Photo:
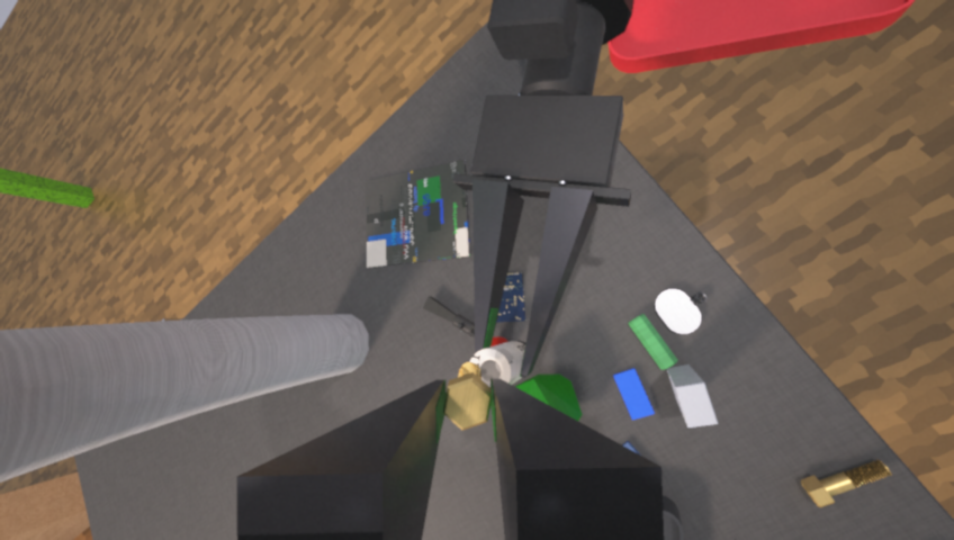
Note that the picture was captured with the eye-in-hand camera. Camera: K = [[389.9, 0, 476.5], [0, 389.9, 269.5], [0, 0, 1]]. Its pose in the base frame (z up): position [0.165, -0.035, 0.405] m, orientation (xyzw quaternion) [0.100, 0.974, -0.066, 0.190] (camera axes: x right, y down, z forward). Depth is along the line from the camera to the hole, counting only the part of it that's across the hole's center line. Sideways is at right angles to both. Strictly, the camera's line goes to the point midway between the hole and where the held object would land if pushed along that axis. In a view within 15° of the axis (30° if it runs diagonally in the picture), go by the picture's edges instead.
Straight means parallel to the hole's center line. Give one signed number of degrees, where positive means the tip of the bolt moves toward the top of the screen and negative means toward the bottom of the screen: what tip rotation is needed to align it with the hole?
-12

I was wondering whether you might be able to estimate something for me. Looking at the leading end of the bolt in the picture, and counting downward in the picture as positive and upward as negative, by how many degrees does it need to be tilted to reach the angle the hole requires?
+12°

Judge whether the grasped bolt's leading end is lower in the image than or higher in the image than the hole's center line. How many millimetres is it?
higher, 4 mm

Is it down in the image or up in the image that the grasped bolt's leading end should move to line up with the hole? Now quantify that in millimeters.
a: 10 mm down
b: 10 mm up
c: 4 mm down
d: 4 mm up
c

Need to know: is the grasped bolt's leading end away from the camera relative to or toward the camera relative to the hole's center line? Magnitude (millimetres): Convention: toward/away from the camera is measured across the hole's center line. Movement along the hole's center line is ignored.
away, 7 mm

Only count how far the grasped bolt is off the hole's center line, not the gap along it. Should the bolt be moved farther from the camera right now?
No

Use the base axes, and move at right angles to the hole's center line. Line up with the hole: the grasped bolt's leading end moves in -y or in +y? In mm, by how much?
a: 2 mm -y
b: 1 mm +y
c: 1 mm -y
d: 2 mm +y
d

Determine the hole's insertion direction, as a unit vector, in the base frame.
[0.03, -0.01, -1.00]

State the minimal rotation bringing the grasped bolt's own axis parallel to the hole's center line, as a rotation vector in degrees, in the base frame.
[8, 20, 0]

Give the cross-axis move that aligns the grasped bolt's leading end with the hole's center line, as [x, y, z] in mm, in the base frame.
[-7.2, 1.8, -0.2]

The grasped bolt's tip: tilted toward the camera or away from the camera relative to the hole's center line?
away

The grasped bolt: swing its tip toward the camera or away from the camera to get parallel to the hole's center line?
toward
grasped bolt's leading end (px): (470, 372)
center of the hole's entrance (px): (489, 371)
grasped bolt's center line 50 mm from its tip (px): (467, 401)
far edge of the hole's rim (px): (479, 375)
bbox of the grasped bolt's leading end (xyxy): [459, 362, 480, 383]
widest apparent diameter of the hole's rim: 23 px
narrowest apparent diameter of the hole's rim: 21 px
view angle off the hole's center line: 21°
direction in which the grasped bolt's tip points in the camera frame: [0.00, 0.02, 1.00]
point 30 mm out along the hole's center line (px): (469, 380)
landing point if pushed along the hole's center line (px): (476, 369)
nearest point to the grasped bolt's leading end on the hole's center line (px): (482, 374)
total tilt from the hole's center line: 21°
